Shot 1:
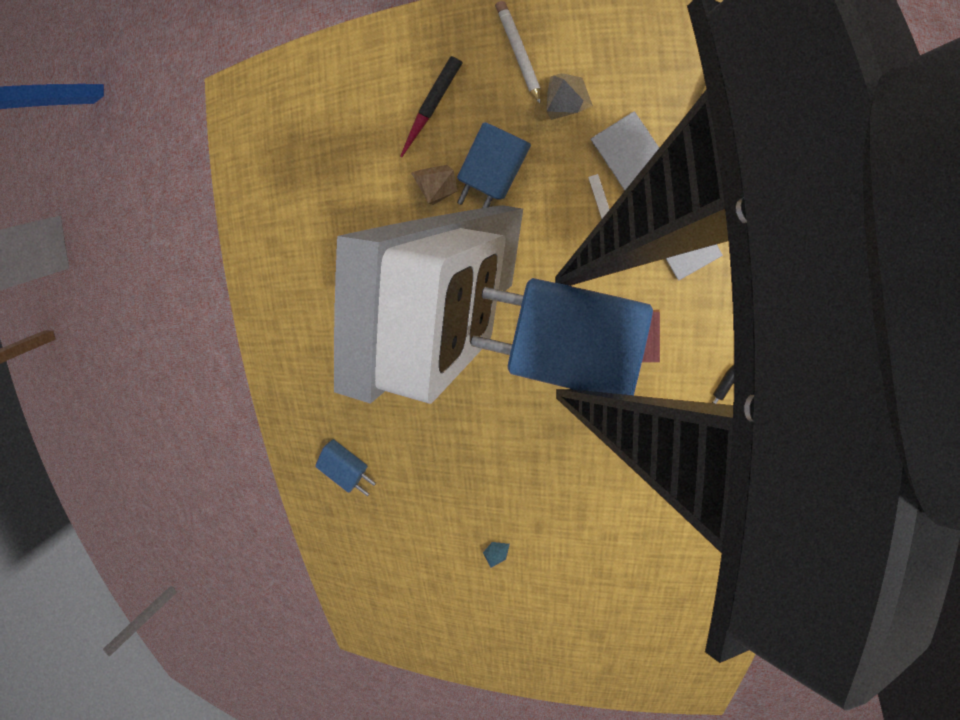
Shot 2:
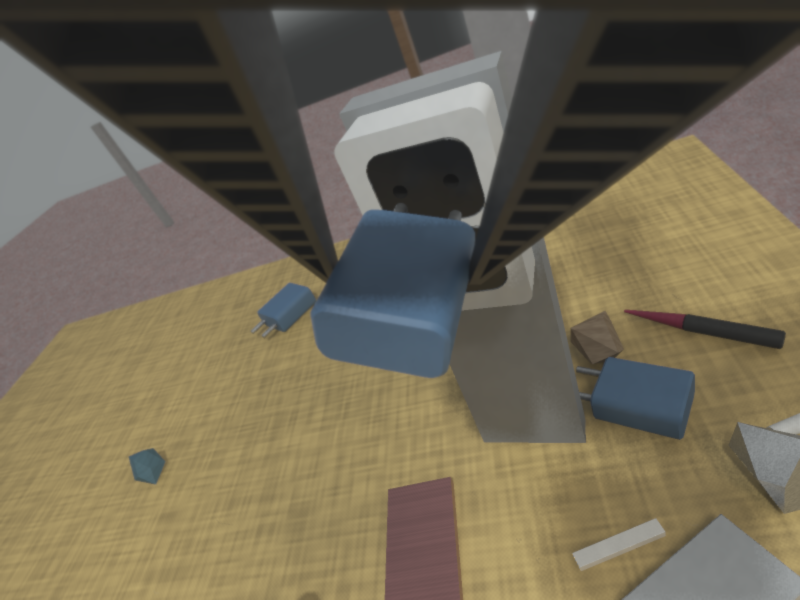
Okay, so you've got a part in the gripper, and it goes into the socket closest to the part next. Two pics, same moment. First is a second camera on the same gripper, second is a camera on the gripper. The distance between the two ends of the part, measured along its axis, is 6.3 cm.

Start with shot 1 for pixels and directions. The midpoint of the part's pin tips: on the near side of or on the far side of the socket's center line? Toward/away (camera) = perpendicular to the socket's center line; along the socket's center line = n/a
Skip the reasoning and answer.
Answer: far side
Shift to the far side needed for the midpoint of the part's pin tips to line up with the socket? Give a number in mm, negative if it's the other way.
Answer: -6
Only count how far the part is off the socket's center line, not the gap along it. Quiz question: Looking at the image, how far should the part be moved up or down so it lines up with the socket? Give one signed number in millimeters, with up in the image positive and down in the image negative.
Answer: -3 mm
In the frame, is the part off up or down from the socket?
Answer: up
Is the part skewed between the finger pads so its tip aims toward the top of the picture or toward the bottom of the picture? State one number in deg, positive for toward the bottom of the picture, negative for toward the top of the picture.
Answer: -14
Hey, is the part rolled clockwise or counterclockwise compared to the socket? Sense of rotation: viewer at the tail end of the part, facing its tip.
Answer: clockwise
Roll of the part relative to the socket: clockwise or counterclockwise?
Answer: clockwise
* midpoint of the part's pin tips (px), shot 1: (477, 316)
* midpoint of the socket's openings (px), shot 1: (457, 318)
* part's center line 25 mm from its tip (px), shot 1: (540, 330)
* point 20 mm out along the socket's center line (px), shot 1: (508, 330)
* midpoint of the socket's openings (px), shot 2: (425, 186)
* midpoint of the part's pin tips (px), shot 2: (428, 211)
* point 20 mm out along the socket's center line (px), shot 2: (412, 218)
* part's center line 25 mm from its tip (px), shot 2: (412, 254)
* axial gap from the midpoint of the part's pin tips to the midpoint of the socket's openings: 6 mm
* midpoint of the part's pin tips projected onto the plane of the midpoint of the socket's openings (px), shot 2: (432, 202)
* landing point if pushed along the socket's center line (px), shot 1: (463, 313)
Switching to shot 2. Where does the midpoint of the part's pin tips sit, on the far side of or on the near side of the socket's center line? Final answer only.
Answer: far side
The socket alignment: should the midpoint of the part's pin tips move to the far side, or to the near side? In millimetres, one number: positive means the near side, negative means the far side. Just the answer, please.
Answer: 5
